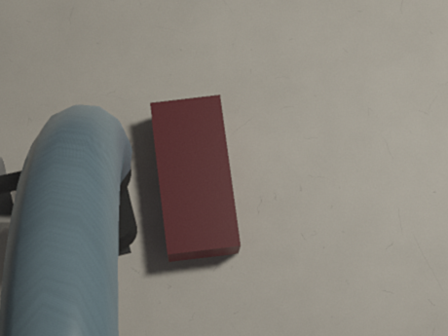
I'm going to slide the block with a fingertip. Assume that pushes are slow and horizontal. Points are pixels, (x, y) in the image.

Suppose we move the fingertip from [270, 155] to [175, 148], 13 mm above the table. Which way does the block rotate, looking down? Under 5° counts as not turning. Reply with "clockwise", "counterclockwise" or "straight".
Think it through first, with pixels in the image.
In the image, it goes mostly left.
The center of mass is at [194, 178].
The push's line passes above the center of mass.
Pushing left, above the center of mass, turns it counterclockwise.
Answer: counterclockwise
